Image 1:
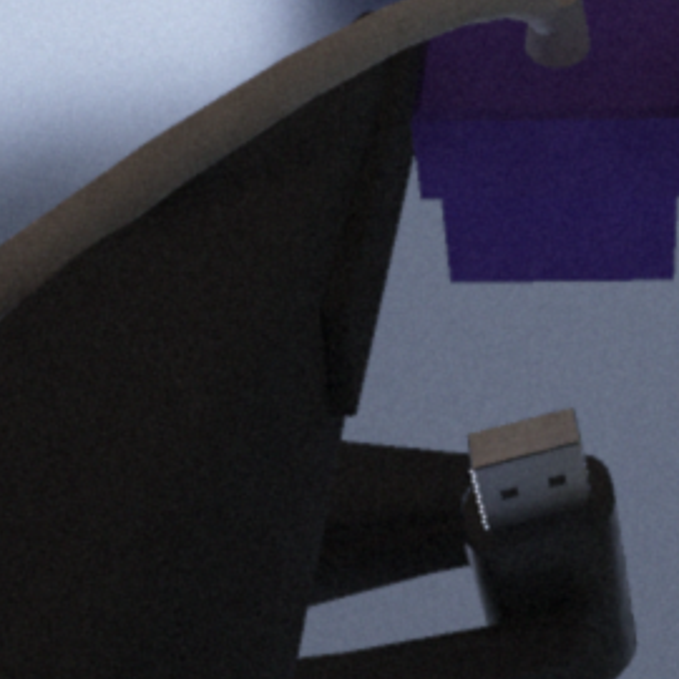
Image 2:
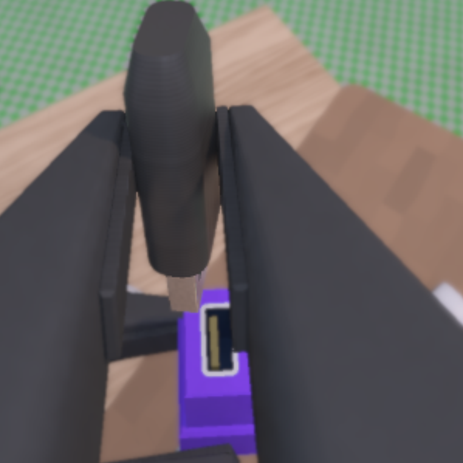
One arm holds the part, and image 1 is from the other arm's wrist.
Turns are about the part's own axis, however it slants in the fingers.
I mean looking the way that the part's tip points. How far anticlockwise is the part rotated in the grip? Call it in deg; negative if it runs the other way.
-12
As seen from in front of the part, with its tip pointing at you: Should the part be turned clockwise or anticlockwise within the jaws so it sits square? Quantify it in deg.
12° clockwise
